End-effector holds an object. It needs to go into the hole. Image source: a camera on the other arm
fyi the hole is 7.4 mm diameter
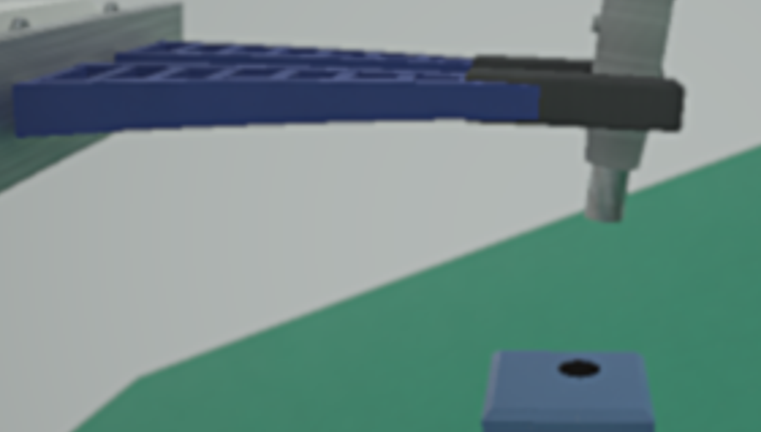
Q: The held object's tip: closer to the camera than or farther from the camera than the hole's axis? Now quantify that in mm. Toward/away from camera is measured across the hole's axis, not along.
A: closer, 1.5 mm
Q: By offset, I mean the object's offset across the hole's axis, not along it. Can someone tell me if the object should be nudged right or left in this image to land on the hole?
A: It should be nudged left.
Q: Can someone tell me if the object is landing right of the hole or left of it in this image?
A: It's landing right of it.
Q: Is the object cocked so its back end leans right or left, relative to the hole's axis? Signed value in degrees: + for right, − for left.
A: 7.3
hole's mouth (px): (579,368)
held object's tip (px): (603,217)
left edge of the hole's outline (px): (558,367)
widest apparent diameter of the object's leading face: 40 px
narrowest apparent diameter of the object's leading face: 9 px
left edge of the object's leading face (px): (583,214)
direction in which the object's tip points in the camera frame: [-0.15, 0.96, 0.25]
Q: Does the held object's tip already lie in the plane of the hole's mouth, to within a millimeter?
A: no
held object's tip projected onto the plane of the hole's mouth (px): (598,372)
